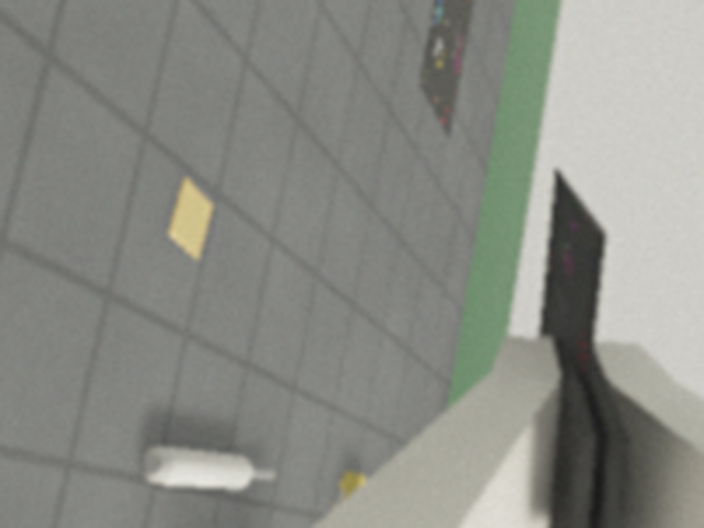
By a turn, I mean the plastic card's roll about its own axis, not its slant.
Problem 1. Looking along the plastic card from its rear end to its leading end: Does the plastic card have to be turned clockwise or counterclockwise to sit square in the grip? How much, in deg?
2° counterclockwise
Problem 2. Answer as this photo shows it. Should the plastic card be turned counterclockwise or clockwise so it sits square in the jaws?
Counterclockwise
